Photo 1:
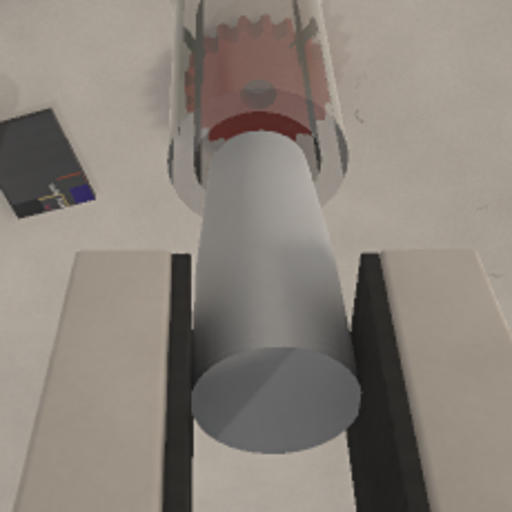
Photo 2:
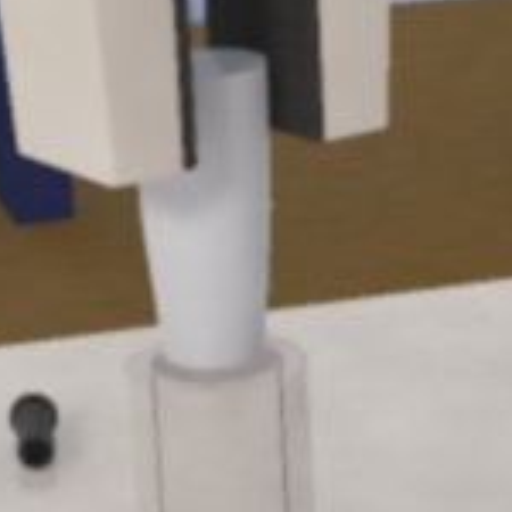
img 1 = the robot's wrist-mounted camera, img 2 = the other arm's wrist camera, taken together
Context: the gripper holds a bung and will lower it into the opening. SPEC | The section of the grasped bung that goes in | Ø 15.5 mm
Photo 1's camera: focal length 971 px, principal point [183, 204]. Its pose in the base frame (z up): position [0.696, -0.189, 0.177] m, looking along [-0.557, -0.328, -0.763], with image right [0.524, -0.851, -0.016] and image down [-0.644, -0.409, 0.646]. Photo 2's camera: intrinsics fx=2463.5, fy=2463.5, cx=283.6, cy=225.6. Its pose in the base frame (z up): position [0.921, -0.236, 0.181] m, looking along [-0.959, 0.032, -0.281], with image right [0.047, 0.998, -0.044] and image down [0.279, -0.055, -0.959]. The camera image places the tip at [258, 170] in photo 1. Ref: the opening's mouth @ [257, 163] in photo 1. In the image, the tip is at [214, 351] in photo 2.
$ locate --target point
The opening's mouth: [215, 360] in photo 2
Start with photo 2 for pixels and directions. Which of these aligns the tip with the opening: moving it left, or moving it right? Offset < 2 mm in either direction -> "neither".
neither
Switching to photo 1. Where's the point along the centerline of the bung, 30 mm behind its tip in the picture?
[272, 356]
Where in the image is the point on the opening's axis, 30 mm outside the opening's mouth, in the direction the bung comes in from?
[269, 345]
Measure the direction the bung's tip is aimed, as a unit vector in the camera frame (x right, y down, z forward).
[0.01, -0.65, 0.76]
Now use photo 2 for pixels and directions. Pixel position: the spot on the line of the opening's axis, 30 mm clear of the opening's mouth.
[202, 122]
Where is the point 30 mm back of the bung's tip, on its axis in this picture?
[200, 112]
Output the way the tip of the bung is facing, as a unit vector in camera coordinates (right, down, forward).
[0.05, 0.96, 0.28]
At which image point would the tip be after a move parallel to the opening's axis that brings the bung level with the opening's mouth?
[215, 361]
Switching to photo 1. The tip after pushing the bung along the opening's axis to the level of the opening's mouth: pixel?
[257, 164]
